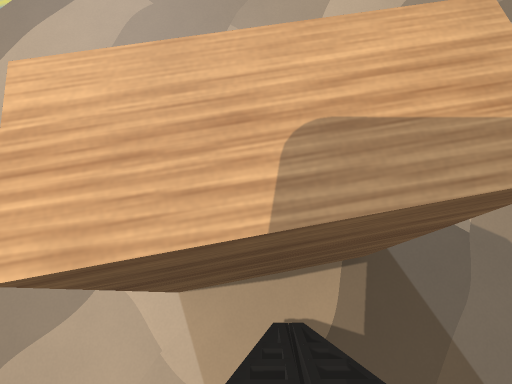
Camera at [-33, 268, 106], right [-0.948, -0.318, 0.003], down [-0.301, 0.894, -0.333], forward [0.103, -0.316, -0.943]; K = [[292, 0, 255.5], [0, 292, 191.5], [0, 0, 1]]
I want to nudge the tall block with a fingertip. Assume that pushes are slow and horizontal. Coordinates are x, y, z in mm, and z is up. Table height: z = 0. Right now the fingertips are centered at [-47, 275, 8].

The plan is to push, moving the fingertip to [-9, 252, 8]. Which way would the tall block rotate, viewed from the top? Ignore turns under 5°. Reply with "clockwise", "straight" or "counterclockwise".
clockwise
